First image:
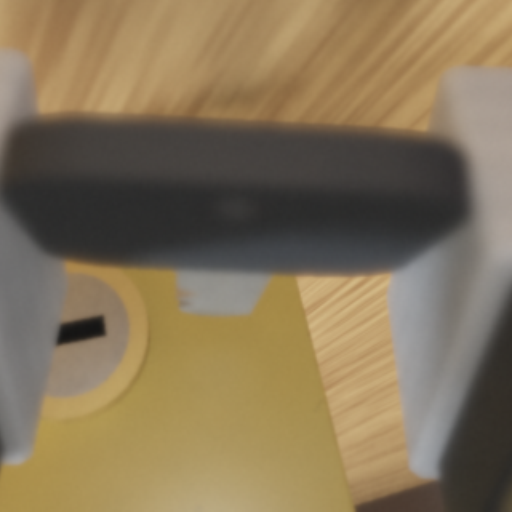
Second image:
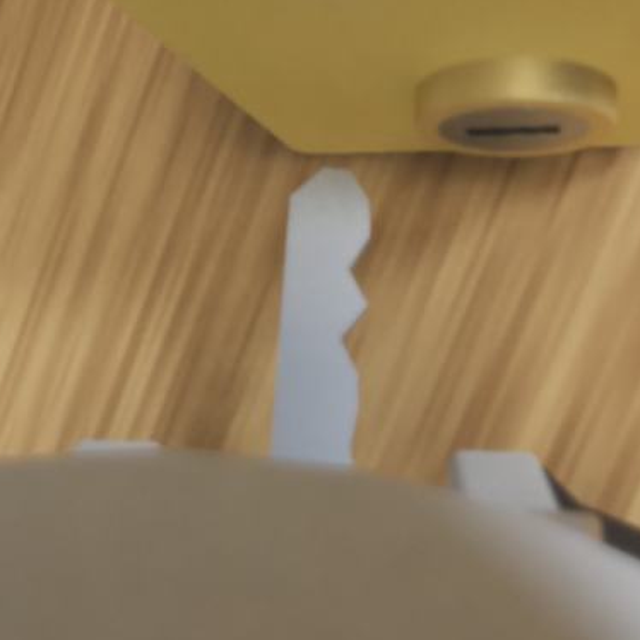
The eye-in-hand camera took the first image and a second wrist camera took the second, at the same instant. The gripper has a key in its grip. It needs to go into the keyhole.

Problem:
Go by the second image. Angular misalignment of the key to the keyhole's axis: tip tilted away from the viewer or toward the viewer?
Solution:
Away

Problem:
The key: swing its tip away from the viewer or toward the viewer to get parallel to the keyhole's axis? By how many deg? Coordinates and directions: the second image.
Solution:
Toward, 8.5°

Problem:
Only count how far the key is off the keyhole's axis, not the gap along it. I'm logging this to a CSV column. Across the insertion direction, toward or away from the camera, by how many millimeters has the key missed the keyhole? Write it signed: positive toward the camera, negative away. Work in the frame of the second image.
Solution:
-2

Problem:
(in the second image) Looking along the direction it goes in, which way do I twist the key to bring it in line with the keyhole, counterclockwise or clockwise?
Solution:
Twist it 13.8° counterclockwise.

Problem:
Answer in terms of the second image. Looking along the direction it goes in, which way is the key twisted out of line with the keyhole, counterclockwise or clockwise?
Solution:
It's twisted 13.8° clockwise out of line.
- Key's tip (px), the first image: [211, 305]
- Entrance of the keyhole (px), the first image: [67, 332]
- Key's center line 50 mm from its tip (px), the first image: [233, 199]
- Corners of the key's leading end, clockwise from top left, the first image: [201, 295], [223, 296], [222, 316], [200, 315]
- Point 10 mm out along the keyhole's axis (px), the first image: [54, 309]
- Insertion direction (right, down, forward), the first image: [-0.03, 0.51, 0.86]
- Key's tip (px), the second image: [337, 173]
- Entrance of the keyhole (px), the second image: [513, 130]
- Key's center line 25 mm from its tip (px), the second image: [318, 425]
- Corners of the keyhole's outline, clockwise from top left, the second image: [465, 128], [560, 125], [561, 133], [468, 135]
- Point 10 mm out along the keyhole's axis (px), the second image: [508, 236]
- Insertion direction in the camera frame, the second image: [0.04, -1.00, -0.05]
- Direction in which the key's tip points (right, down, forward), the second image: [0.07, -0.99, 0.10]
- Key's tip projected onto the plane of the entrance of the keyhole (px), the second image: [338, 131]
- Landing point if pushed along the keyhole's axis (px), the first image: [211, 315]
